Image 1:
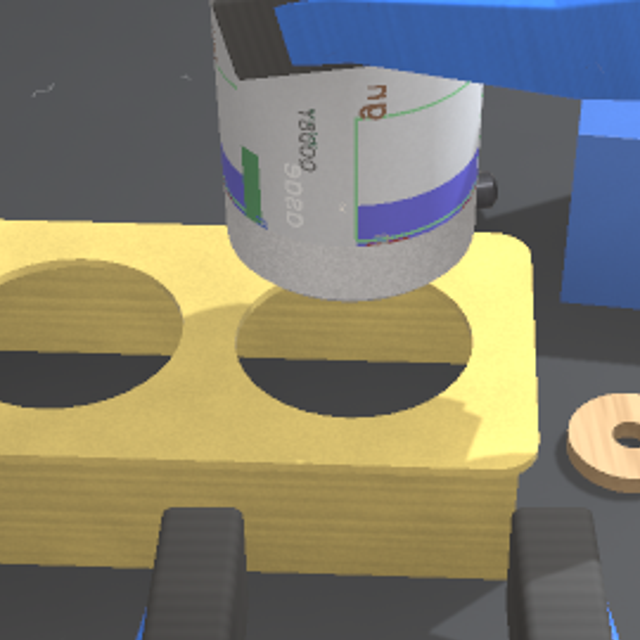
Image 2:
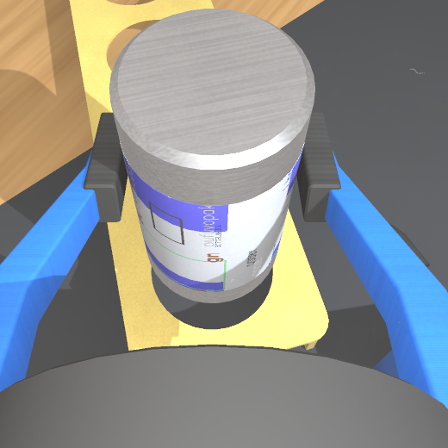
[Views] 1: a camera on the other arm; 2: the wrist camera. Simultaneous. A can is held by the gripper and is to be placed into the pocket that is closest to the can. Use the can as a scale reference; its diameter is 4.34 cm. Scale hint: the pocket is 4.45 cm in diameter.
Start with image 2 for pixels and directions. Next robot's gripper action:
It's lined up and straight, so push it straight in.
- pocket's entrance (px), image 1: (354, 338)
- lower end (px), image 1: (351, 232)
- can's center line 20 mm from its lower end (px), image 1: (350, 133)
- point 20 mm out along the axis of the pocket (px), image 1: (353, 250)
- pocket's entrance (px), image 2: (212, 267)
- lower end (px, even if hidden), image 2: (212, 239)
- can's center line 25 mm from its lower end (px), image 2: (212, 205)
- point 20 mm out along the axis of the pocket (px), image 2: (212, 245)
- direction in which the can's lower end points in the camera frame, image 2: [0.00, 0.57, 0.82]
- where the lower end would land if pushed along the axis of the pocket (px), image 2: (212, 265)
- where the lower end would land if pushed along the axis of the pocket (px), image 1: (352, 337)
